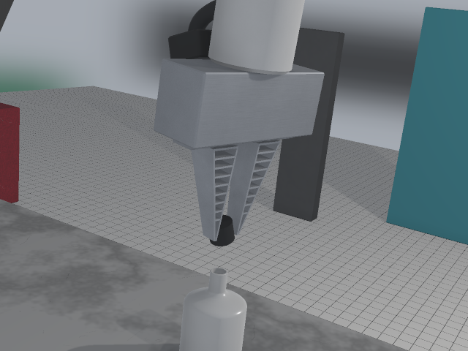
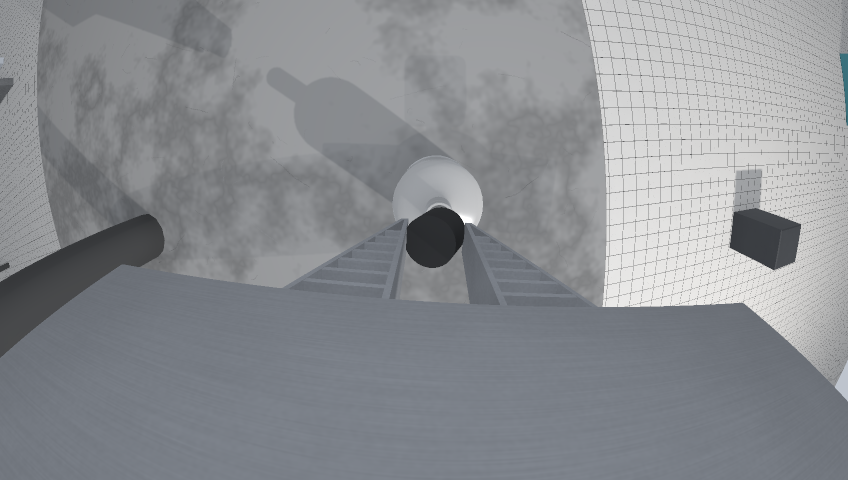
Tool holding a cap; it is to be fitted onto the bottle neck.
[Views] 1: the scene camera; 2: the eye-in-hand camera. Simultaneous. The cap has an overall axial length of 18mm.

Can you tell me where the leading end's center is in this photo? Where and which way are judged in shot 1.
(222,239)
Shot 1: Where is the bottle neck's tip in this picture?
(219,271)
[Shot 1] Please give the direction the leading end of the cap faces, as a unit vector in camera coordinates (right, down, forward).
[0.11, 0.87, 0.49]
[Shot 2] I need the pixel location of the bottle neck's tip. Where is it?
(439,216)
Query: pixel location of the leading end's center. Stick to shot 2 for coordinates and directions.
(442,231)
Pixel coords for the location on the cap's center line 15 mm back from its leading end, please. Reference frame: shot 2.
(432,240)
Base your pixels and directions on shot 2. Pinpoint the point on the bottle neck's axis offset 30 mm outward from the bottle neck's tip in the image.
(441,231)
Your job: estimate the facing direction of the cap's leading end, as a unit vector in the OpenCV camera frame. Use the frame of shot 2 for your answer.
[0.33, -0.27, 0.90]
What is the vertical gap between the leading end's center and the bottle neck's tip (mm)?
30.6 mm
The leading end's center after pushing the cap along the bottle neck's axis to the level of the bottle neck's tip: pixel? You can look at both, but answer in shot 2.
(440,215)
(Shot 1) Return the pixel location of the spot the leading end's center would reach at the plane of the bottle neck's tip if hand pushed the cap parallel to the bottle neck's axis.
(218,270)
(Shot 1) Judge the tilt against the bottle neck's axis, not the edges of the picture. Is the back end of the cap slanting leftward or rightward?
It slants leftward.
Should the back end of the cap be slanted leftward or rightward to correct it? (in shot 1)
It should be slanted rightward.
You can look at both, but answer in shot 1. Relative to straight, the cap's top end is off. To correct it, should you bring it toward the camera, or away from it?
away
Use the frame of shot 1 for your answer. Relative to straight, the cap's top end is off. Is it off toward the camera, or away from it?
toward
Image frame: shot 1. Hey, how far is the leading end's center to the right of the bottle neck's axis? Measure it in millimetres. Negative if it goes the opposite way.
-0.2
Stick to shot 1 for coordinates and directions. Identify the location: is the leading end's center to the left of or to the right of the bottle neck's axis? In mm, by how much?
left, 0.2 mm
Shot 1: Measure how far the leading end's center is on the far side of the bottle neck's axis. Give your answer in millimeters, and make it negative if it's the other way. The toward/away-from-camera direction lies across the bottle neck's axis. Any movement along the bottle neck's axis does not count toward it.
0.6
